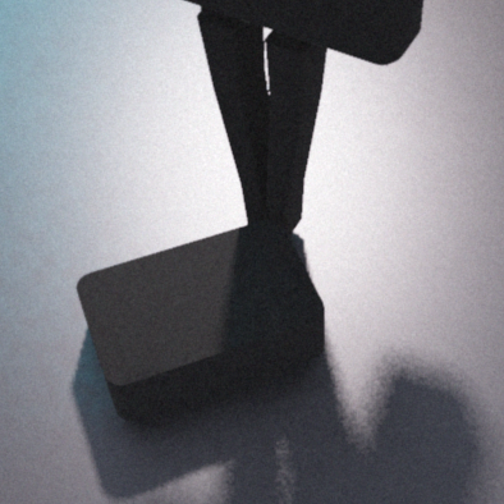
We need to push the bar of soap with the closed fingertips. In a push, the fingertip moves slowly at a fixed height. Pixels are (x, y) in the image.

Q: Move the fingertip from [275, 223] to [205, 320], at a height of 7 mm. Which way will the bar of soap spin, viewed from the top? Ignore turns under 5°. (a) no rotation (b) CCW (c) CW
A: c
